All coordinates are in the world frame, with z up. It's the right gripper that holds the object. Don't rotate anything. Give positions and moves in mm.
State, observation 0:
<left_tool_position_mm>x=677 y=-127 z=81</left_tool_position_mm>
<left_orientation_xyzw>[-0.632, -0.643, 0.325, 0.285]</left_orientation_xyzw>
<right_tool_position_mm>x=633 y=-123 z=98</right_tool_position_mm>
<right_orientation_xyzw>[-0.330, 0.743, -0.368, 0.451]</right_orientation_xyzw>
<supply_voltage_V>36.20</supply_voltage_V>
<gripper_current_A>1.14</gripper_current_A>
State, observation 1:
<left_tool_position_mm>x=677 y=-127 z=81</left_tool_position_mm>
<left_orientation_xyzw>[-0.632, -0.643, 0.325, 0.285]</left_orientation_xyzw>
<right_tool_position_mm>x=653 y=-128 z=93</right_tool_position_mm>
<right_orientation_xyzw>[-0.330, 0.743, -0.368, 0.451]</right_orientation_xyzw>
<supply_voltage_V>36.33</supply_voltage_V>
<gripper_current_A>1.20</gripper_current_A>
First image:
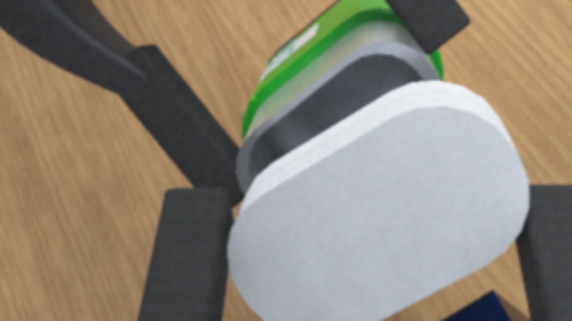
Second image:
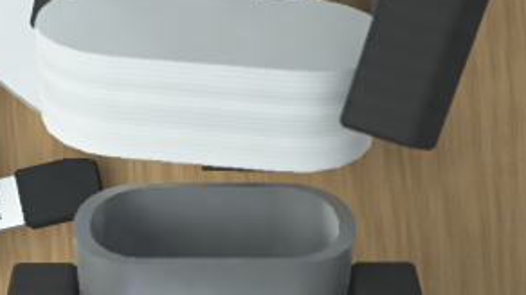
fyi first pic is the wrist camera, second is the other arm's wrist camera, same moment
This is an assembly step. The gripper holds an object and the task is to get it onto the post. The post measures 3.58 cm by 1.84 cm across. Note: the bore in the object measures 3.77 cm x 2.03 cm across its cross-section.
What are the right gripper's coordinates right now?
x=653 y=-128 z=93
